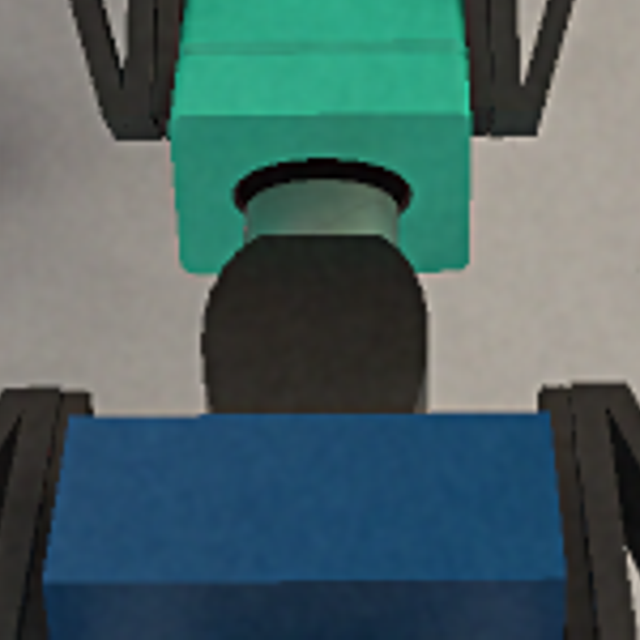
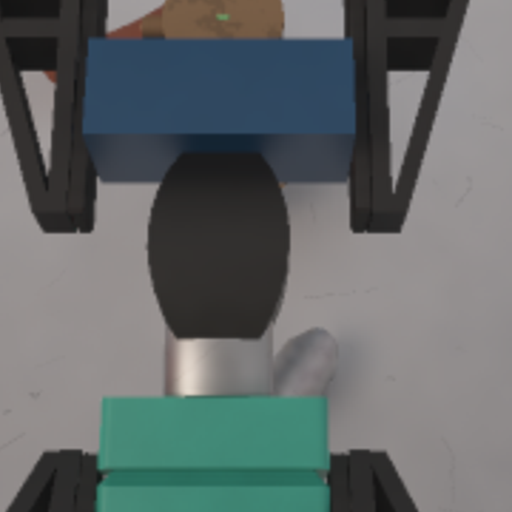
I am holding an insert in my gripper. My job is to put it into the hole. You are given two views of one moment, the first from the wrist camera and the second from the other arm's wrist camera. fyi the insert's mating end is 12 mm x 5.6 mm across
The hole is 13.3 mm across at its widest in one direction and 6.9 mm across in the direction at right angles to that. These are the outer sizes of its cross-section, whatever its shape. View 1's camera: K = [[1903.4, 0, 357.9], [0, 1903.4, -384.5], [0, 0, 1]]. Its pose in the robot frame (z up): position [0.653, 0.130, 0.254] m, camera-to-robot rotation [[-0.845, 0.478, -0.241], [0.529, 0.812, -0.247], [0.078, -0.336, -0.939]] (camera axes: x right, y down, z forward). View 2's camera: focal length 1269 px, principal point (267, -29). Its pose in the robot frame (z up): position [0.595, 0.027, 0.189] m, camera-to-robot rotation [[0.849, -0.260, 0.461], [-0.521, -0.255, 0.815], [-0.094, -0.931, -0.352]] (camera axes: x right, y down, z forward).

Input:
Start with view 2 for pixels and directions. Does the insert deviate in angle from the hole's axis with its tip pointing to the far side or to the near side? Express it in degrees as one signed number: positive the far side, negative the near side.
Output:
0
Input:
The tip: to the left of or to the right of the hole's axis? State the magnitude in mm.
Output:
0.0 mm
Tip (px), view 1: (322, 204)
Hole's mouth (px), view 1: (322, 195)
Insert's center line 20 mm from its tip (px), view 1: (316, 420)
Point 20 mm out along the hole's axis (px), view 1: (316, 408)
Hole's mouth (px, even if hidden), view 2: (217, 408)
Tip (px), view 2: (217, 399)
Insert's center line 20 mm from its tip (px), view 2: (220, 217)
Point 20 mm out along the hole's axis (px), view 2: (220, 225)
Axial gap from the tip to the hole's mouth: 1.0 mm
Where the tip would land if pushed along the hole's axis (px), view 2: (217, 408)
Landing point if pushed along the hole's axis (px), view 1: (322, 195)
